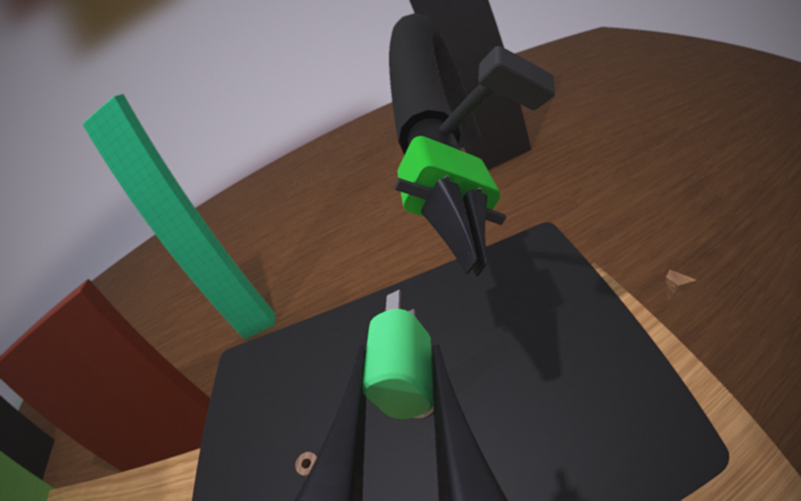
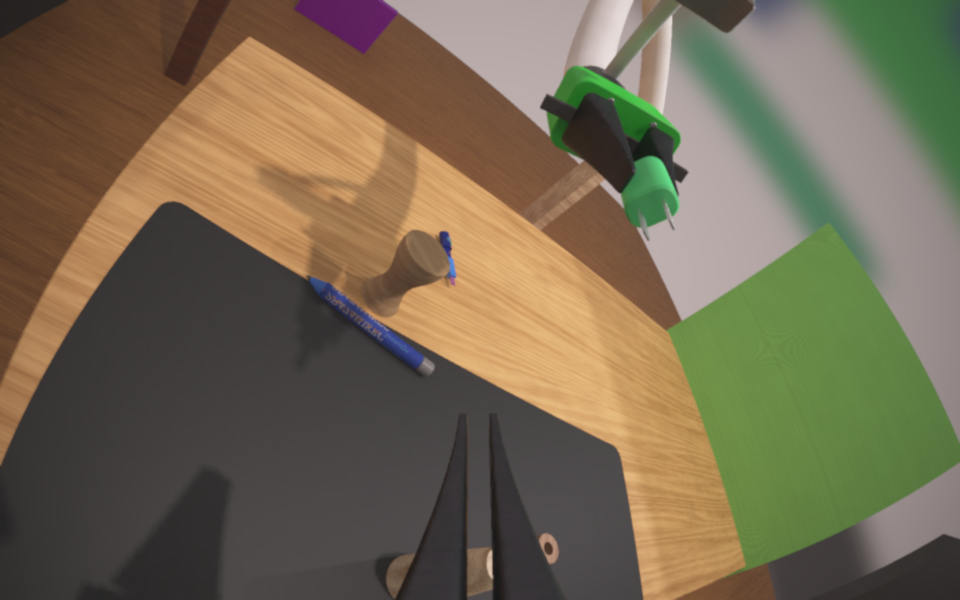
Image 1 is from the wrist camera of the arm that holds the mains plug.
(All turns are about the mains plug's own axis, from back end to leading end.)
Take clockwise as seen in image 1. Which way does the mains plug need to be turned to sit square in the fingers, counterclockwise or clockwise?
Clockwise

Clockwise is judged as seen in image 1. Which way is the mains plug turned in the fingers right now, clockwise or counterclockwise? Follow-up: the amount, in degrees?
Counterclockwise, 31°

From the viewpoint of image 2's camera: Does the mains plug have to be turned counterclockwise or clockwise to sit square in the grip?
Counterclockwise

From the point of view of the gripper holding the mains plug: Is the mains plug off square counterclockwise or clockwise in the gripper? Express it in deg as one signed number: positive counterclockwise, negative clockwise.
31
